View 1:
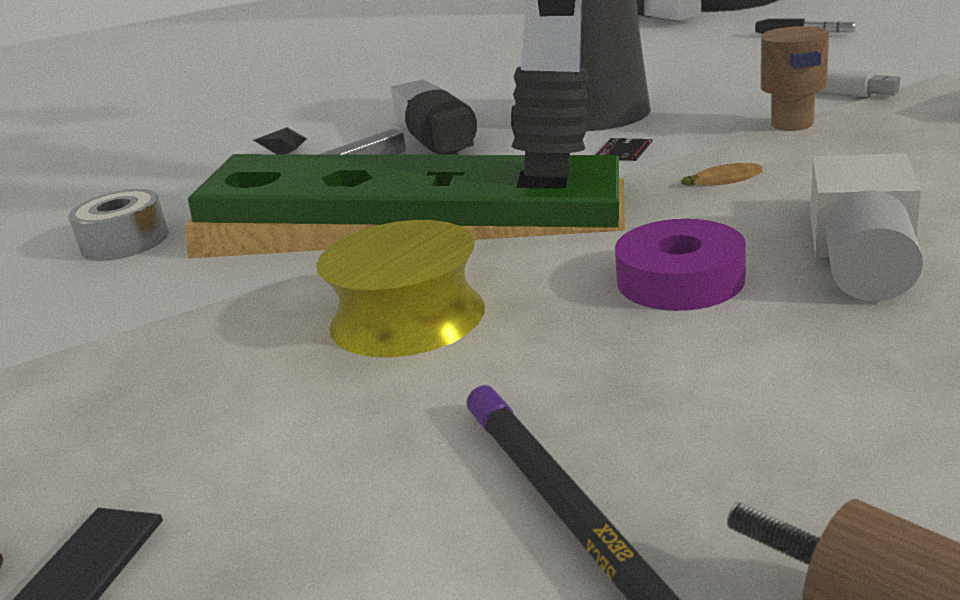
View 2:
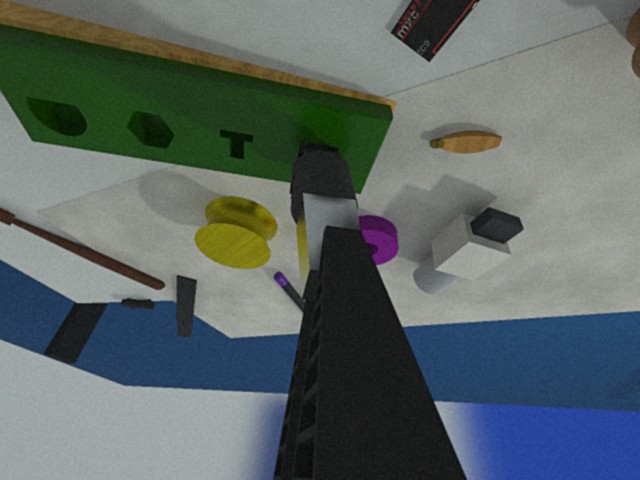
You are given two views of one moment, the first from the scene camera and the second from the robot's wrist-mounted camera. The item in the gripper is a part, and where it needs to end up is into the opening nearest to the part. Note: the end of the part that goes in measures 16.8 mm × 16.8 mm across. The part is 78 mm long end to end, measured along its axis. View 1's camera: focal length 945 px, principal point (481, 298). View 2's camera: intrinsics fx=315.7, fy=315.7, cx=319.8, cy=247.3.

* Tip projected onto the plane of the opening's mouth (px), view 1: (547, 179)
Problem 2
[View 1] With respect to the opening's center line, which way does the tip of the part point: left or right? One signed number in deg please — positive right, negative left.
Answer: -3
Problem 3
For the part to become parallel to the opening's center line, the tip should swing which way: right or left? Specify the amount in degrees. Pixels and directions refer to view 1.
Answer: 3 degrees right
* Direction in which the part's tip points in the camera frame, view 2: [-0.06, -0.71, 0.70]
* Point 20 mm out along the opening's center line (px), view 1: (541, 130)
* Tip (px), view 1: (547, 172)
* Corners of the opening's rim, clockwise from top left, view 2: (300, 140), (339, 147), (330, 176), (295, 170)
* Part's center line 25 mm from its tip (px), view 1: (549, 108)
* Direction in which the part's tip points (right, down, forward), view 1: [-0.02, 0.94, 0.33]
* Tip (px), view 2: (319, 164)
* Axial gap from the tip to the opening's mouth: 2.9 mm
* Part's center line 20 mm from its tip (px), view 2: (322, 187)
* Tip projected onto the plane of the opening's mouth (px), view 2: (319, 160)
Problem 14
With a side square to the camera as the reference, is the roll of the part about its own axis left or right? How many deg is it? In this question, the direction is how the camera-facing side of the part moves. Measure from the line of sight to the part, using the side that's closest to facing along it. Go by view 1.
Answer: 3 degrees left
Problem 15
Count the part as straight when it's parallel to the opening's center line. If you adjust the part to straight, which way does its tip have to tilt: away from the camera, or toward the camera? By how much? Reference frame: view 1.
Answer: Away from the camera, 9 degrees
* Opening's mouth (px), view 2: (316, 159)
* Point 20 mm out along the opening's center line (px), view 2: (315, 187)
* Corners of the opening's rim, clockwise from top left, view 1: (520, 170), (567, 170), (565, 188), (516, 188)
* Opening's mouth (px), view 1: (542, 179)
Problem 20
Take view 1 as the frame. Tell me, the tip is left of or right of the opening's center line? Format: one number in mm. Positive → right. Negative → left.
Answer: 1.8
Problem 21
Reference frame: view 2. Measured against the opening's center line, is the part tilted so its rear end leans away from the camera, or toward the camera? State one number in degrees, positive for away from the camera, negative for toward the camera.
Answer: -9
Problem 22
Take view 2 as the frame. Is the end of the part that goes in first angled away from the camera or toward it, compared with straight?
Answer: away
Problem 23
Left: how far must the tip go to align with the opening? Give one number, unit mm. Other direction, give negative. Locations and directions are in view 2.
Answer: 1.8
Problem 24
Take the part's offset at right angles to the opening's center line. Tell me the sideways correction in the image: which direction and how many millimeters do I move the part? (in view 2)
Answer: Left, 1.8 mm
